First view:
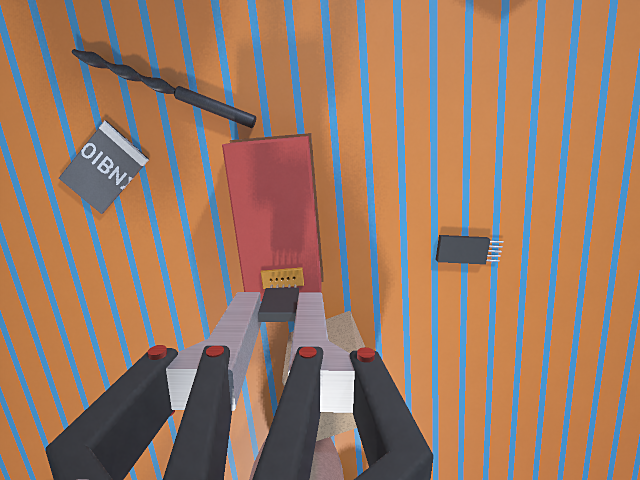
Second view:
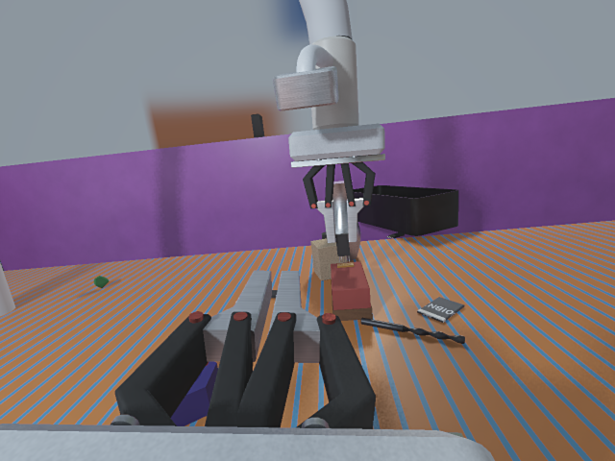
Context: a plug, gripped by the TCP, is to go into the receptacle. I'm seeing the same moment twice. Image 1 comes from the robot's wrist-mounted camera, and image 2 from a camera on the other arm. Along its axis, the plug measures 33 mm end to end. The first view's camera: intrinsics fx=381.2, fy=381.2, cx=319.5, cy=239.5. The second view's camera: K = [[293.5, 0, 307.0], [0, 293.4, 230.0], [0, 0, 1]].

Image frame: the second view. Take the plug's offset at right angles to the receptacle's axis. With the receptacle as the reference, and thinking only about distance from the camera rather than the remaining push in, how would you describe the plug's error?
Further from the camera than the target

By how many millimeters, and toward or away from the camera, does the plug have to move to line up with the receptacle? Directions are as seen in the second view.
2 mm toward the camera.

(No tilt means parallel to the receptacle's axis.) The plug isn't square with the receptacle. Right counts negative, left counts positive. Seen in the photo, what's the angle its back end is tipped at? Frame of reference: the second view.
2°

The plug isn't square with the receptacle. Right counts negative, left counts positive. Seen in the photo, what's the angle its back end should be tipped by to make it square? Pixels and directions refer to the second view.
-2°

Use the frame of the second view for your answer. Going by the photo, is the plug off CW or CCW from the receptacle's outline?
It's off 5° CW.

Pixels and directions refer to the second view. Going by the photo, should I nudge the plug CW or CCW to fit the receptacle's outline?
Nudge it 5° CCW.

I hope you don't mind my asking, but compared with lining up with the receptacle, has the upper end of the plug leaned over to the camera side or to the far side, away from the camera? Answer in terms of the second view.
Camera side
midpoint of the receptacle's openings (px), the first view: (282, 279)
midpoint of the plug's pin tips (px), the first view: (283, 285)
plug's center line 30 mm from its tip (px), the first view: (278, 314)
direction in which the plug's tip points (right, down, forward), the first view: [-0.04, -0.22, 0.97]
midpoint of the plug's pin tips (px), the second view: (344, 261)
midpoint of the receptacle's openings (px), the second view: (345, 264)
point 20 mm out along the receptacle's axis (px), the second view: (344, 247)
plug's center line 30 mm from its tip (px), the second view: (341, 236)
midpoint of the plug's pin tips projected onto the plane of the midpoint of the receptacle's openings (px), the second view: (344, 263)
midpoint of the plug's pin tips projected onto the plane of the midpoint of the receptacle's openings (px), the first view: (283, 283)
